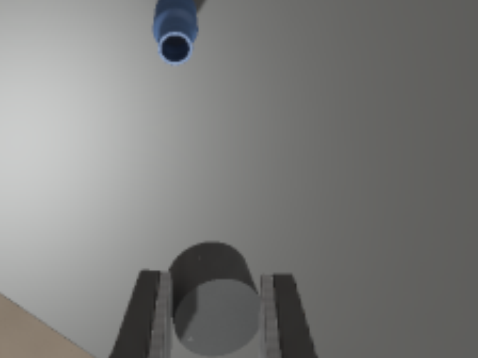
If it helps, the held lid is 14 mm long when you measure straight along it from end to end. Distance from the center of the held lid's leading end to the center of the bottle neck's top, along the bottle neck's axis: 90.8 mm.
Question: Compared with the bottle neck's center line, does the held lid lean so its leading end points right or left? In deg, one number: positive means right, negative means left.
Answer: -7
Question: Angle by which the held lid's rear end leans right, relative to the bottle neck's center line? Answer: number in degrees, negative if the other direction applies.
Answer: 7
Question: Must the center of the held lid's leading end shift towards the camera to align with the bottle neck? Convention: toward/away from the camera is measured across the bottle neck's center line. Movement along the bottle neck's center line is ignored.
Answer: yes
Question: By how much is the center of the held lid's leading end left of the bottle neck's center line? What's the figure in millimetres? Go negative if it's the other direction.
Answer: -6.4
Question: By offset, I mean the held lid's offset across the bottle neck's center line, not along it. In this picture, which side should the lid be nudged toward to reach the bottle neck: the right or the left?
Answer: It should be nudged toward the left.
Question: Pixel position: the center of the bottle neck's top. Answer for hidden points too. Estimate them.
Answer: [175, 48]
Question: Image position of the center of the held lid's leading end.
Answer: [207, 277]
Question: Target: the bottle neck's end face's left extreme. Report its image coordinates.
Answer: [157, 49]
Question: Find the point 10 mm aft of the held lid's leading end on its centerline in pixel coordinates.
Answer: [215, 306]
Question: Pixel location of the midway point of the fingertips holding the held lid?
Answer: [215, 308]
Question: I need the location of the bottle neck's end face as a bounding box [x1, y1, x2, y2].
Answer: [157, 31, 192, 65]
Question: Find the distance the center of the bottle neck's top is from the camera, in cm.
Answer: 23.4 cm
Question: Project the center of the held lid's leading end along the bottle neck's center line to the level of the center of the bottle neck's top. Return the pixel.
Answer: [196, 117]
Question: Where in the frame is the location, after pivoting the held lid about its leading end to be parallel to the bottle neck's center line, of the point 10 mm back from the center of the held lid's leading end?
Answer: [209, 307]
